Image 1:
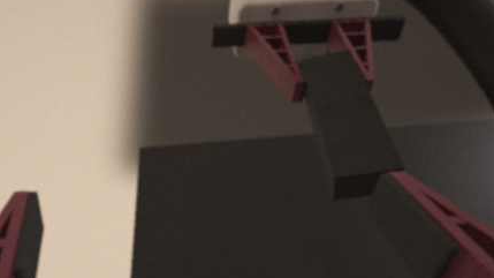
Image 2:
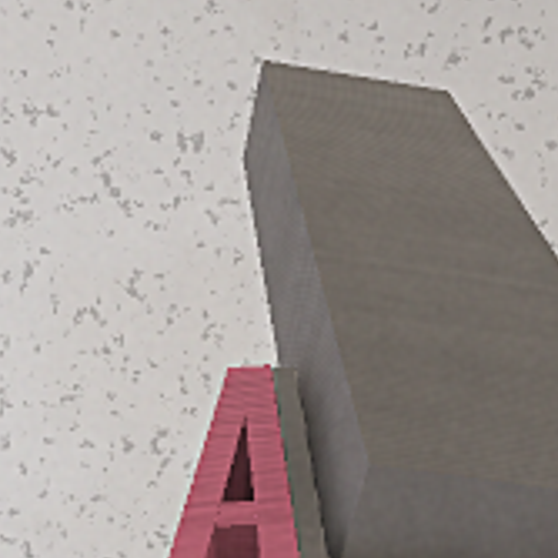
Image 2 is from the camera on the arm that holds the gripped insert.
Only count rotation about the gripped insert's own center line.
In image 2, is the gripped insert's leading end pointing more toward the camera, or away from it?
away
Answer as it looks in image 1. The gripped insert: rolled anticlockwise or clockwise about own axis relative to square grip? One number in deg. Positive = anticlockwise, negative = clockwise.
12
